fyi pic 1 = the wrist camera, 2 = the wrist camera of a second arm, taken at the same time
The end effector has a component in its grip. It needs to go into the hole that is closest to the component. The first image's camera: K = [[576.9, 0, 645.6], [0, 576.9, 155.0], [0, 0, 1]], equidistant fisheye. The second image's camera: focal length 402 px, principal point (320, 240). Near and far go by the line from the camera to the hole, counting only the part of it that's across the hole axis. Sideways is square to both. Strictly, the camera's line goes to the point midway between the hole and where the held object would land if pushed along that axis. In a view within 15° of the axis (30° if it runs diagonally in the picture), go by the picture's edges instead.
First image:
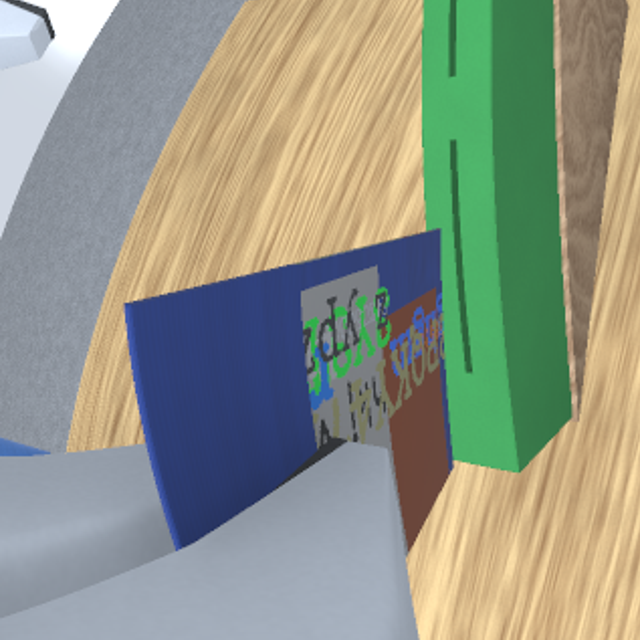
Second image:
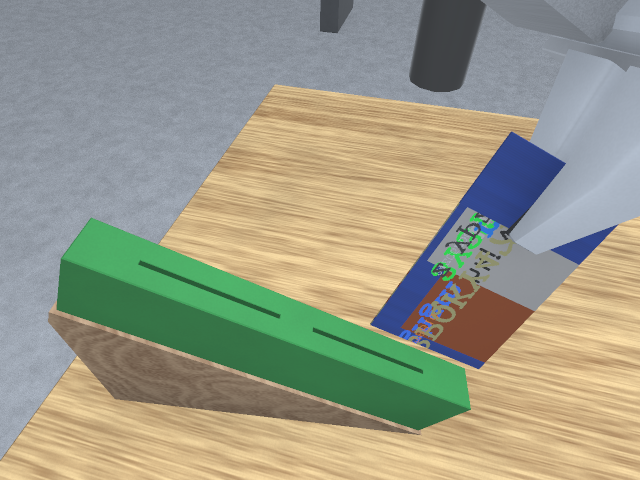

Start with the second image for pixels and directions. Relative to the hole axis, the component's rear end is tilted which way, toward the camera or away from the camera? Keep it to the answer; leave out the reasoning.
Away
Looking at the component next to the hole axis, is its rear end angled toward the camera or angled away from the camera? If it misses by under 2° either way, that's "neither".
Away
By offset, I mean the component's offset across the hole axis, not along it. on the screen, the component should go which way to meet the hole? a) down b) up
b
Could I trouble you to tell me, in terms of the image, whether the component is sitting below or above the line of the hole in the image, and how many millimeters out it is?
Below, 10.5 mm
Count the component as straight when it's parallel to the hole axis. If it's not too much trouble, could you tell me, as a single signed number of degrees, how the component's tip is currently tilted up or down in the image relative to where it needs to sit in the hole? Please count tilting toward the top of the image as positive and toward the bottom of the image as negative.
-14.9°
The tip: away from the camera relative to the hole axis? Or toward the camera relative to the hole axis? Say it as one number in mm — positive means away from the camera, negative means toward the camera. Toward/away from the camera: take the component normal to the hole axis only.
15.3
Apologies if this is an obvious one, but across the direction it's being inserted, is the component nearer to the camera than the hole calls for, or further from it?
further
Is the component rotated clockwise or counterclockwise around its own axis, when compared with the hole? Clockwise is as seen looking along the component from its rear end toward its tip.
Clockwise
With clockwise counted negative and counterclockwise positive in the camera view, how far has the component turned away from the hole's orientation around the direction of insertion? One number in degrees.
-2.4°
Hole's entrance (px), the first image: (458, 259)
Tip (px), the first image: (443, 354)
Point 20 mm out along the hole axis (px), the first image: (405, 274)
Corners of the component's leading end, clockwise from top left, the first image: (437, 235), (441, 235), (453, 460), (449, 460)
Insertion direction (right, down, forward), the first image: [0.25, 0.01, 0.97]
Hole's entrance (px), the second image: (370, 351)
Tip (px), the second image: (426, 347)
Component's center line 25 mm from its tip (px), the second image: (462, 304)
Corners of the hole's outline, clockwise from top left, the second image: (314, 327), (422, 369), (422, 373), (314, 331)
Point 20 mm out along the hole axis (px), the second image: (399, 331)
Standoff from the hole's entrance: 13.4 mm
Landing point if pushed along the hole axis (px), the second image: (406, 359)
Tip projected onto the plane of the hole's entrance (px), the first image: (474, 337)
